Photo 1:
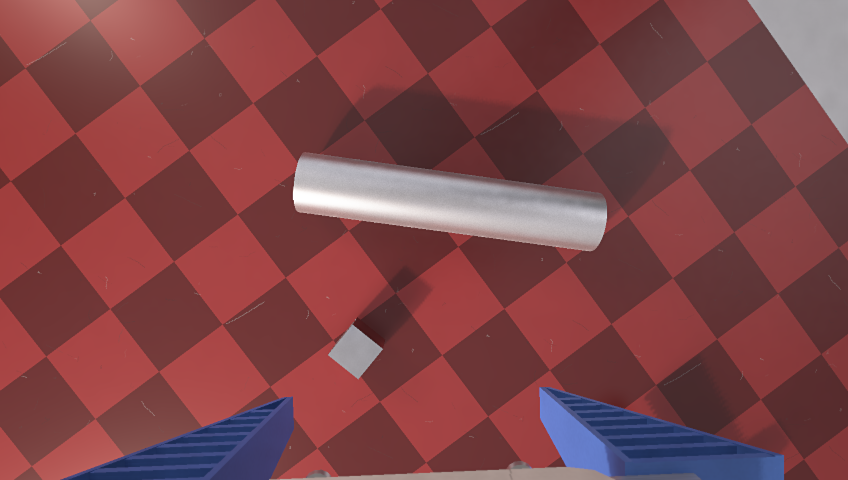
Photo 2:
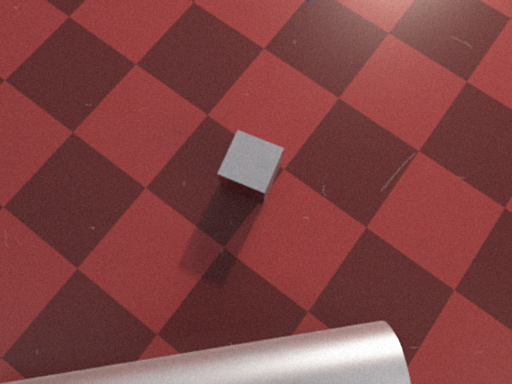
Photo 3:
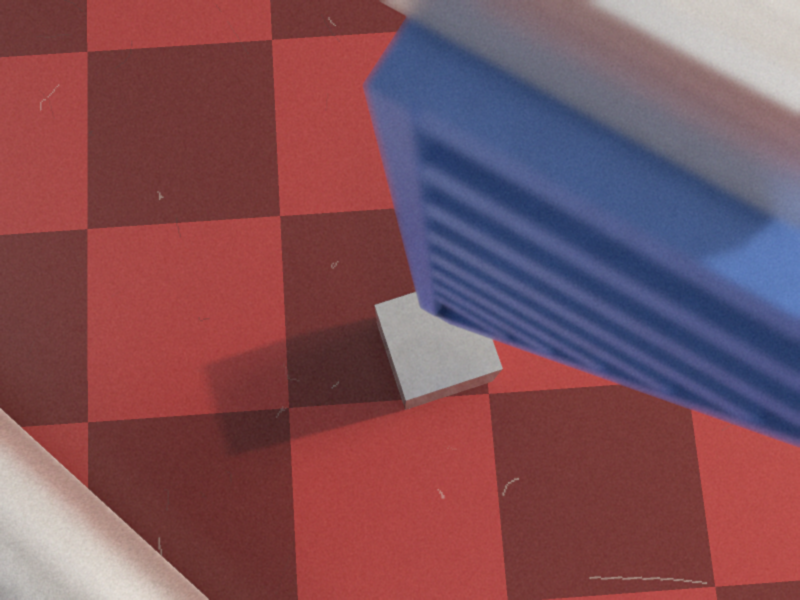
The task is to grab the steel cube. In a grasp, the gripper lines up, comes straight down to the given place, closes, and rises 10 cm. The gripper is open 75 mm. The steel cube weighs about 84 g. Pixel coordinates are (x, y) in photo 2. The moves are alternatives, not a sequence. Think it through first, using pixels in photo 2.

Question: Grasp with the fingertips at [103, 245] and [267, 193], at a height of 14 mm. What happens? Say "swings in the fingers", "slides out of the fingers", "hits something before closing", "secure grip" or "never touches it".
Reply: Way in: a finger hits the steel cube at [271, 176].
Answer: hits something before closing

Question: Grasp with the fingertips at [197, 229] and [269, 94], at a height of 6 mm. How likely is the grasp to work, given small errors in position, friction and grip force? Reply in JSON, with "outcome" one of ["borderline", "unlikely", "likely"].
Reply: Way in: clear.
The fingers overlap it by 16 mm from their tips.
Width at the pads: 21 mm
Once gripped, the pads press on it head-on.
Weight: about 84 g
Center of mass: [251, 168], 9 mm horizontally from the middle of where it's gripped
The pads can hold that.
Answer: {"outcome": "likely"}

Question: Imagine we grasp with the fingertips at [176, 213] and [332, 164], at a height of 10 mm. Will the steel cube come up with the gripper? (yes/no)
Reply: Way in: clear.
The fingers overlap it by 12 mm from their tips.
They meet a corner or a slope.
That's too steep for friction to hold.
Answer: no

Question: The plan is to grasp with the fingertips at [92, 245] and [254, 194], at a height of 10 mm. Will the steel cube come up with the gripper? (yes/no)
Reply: Way in: a finger hits the steel cube at [263, 192].
Answer: no

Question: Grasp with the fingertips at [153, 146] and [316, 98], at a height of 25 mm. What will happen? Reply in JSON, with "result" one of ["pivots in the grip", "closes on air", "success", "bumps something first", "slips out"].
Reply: Way in: clear.
Between the pads: nothing. They close 2 mm short of it.
Answer: {"result": "closes on air"}

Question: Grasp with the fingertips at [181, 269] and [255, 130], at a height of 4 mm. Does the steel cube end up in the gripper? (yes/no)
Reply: Way in: clear.
The fingers overlap it by 18 mm from their tips.
Width at the pads: 22 mm
Once gripped, the pads press on it head-on.
Weight: about 84 g
Center of mass: [251, 168], 9 mm horizontally from the middle of where it's gripped
The pads can hold that.
Answer: yes

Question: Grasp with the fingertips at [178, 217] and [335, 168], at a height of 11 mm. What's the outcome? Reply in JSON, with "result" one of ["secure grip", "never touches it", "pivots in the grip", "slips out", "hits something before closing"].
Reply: Way in: clear.
The fingers overlap it by 11 mm from their tips.
They meet a corner or a slope.
That's too steep for friction to hold.
Answer: {"result": "slips out"}

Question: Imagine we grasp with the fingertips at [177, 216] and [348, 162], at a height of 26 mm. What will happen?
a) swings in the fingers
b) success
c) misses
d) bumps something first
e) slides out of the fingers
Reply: Way in: clear.
Between the pads: nothing. They close 4 mm short of it.
Answer: c
